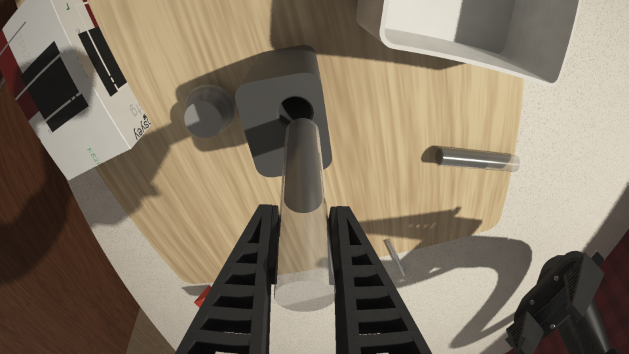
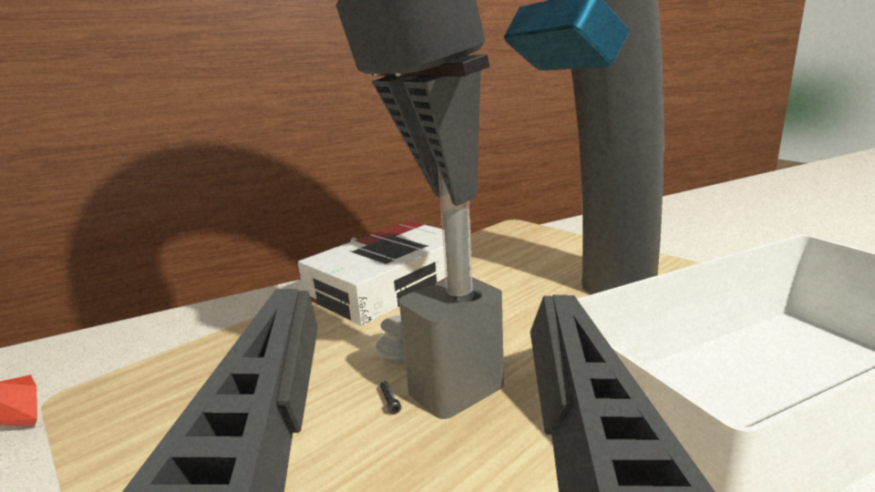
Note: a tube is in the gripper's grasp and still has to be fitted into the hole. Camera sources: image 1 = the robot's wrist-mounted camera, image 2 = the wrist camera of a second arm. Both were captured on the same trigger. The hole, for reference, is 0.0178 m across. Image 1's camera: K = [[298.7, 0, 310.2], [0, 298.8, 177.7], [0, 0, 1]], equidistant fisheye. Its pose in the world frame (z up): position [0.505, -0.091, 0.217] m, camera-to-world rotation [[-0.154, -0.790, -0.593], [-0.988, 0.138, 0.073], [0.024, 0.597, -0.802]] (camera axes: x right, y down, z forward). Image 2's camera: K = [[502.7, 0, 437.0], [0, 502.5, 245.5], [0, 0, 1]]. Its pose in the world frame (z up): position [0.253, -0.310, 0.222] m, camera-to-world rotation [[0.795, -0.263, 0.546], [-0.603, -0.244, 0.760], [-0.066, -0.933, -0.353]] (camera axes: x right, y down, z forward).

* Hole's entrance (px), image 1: [294, 113]
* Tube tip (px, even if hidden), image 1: [302, 132]
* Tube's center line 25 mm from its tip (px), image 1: [302, 158]
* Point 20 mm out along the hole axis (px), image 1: [293, 130]
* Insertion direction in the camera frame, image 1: [-0.02, -0.60, 0.80]
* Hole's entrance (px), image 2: [467, 295]
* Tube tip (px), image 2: [459, 291]
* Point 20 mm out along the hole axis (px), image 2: [465, 267]
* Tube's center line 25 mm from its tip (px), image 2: [457, 255]
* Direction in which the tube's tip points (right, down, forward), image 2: [0.06, 0.93, 0.36]
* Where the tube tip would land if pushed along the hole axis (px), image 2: [459, 300]
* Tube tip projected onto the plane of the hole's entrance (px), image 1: [302, 126]
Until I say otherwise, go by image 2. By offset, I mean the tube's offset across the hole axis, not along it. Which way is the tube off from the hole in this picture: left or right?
left
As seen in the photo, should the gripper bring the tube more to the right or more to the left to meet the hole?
It should bring it more to the right.
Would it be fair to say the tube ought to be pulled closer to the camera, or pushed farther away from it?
pushed
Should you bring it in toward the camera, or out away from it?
Out away from it
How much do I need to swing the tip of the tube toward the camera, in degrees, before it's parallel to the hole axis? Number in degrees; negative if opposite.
0.2
